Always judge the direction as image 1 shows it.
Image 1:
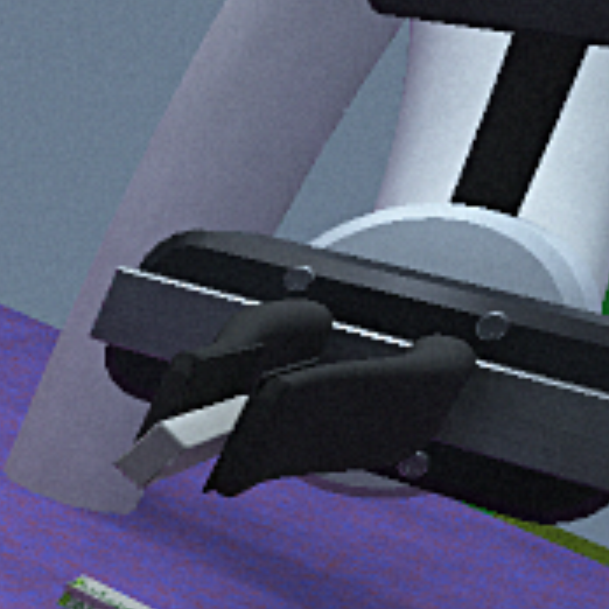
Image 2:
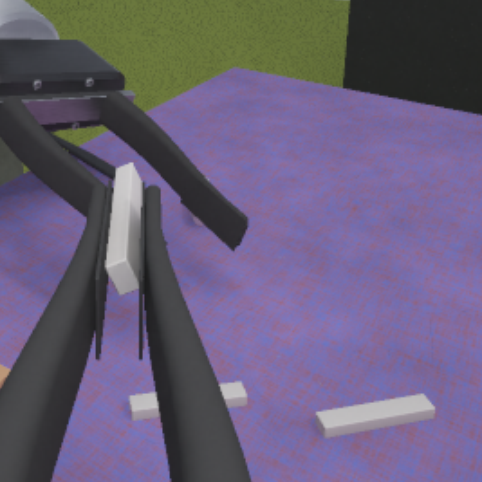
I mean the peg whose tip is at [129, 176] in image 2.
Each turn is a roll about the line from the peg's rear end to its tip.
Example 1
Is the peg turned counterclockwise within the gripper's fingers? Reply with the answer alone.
No
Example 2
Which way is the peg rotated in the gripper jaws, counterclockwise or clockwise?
Clockwise
